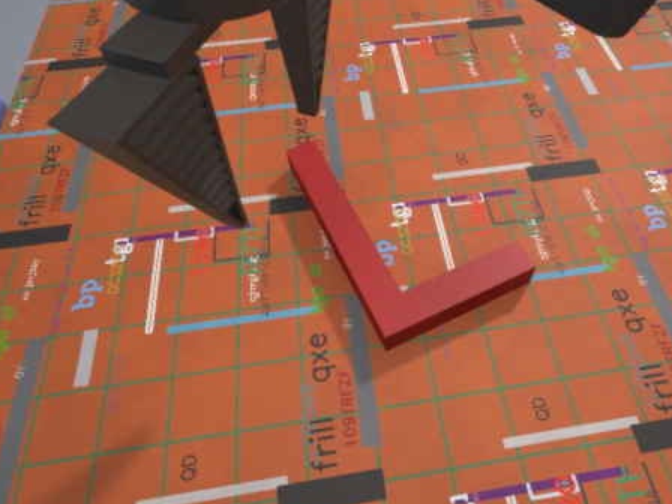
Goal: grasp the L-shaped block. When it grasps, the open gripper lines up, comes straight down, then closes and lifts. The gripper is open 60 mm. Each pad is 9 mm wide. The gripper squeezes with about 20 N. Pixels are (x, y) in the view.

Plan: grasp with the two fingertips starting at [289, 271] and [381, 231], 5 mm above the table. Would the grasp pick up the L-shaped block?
Yes
